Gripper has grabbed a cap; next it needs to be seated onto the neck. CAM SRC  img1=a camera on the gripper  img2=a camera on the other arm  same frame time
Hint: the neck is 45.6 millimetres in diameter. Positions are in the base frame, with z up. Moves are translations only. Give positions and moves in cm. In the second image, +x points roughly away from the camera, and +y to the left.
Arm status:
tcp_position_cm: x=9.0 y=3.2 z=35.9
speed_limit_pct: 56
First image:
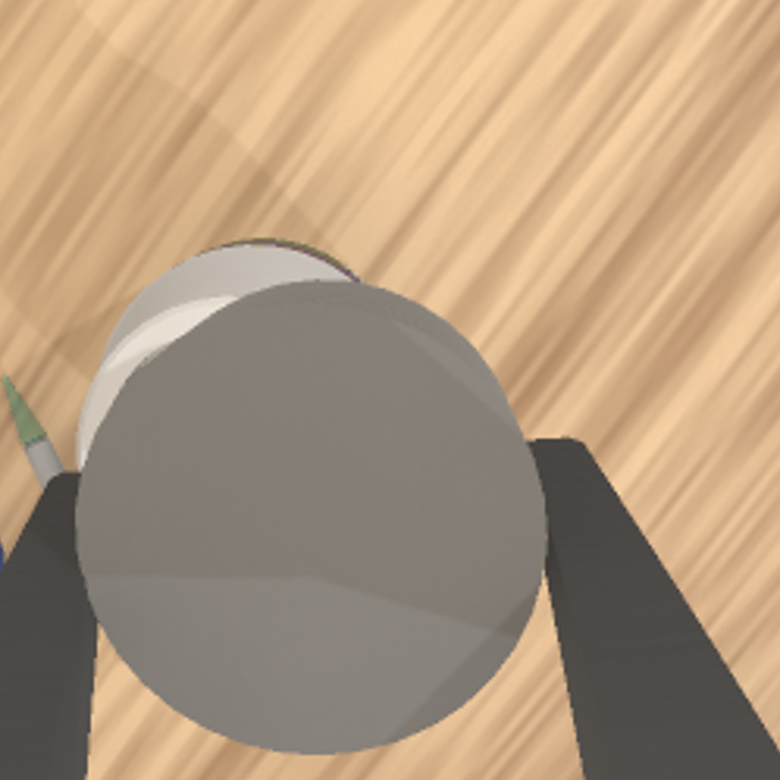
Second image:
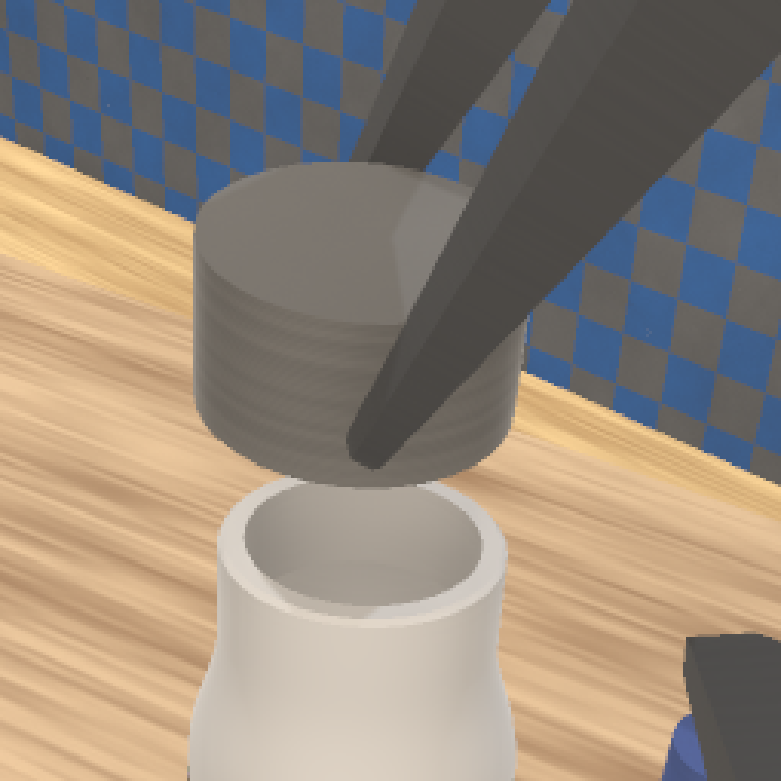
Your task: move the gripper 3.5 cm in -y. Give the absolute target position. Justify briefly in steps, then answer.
Now at x=9.0 y=3.2 z=35.9
Move by x=0.0 y=-3.5 z=0.0
x: 9.0 + 0.0 = 9.0
y: 3.2 - 3.5 = -0.3
z: 35.9 + 0.0 = 35.9
So: x=9.0 y=-0.3 z=35.9
